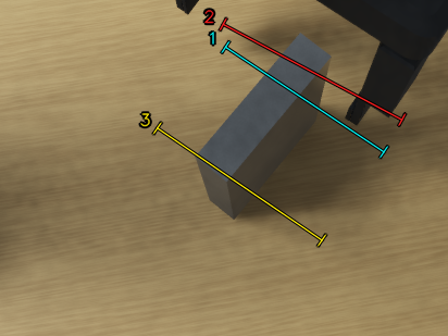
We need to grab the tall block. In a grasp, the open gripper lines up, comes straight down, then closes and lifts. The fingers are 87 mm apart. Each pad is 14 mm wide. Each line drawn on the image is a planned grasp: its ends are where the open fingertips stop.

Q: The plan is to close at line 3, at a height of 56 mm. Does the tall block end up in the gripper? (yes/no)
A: yes
